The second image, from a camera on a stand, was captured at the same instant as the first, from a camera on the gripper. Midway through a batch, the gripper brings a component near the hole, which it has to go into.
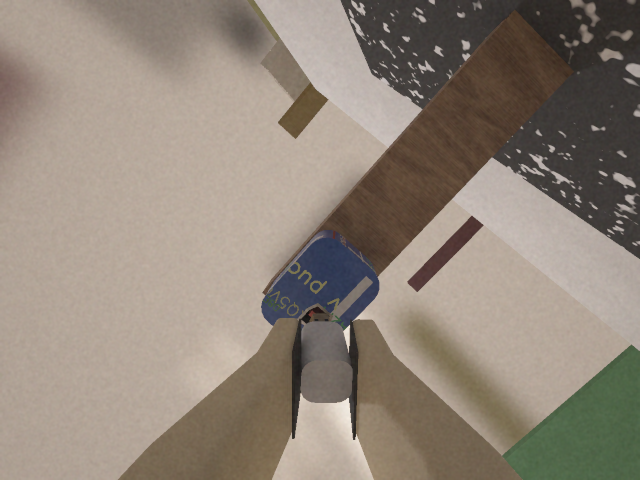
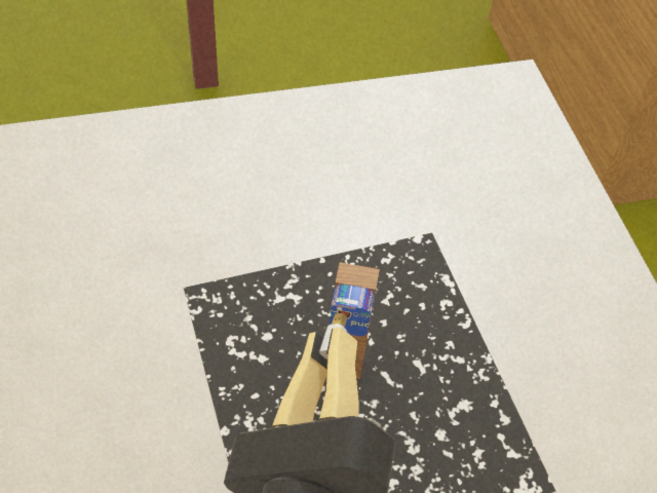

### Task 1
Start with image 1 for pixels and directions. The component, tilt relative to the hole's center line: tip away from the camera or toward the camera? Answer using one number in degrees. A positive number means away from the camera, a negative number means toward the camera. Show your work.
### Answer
If it were straight, the component would be seen about 24° from end-on
It's seen about 26° from end-on
Its tail end leans 26 - 24 = 2° away from the camera, so its tip points toward the camera
Answer: -2

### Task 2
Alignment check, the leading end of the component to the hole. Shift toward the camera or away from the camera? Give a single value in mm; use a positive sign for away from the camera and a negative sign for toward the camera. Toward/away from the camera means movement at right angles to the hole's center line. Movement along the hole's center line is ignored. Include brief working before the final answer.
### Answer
Image 1: tip at [320, 322], hole at [316, 319]
Image 2: tip at [341, 315], hole at [344, 314]
Let g be the gap along the axis, d the offset away from image 1's camera, and s the offset to the right in image 1
s ≈ 1.5 mm
In image 1 it looks 1.1 mm out along the axis: 0.4 g + 0.92 d - 0.01 s = 1.1
In image 2 it looks 1.3 mm out along the axis: 0.84 g - 0.44 d + 0.32 s = 1.3
Solving: g = 1.3 mm, d = 0.6 mm
Answer: -0.6

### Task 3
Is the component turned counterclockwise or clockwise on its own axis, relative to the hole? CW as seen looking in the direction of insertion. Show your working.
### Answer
Across its tip, its midline runs from [309, 322] to [330, 322]
Matched to the hole, that would run from [311, 316] to [328, 328]
So it's rolled about 38° counterclockwise
Answer: Counterclockwise

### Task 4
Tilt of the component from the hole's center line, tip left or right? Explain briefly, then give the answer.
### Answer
Tip at [320, 322]
30 mm back along its center line: [325, 369]
If it were straight, that would be at [314, 366]
The difference has a component of 11.5 px right
At about 3.54 px/mm, that's 11.5 / 3.54 = 3.2 mm
Its tail end leans asin(3.2 / 30) = 6° that way, so its tip points left
Answer: Left

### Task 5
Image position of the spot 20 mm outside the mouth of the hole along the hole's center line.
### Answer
[312, 344]

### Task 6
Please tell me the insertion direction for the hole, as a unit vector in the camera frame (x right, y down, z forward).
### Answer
[0.03, -0.18, 0.98]

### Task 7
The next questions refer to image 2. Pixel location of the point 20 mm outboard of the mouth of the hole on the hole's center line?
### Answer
[339, 336]

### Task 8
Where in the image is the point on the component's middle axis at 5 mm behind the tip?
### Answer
[340, 321]

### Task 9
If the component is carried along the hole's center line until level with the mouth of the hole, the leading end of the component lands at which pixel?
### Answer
[342, 314]

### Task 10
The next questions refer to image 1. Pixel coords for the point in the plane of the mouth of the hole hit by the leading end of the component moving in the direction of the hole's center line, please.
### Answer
[320, 321]

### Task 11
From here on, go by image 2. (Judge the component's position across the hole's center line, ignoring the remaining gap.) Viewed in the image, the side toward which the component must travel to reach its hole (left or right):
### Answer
Right

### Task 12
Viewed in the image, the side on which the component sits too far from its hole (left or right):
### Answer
Left

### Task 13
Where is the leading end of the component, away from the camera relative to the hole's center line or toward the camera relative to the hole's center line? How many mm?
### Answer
0.4 mm away
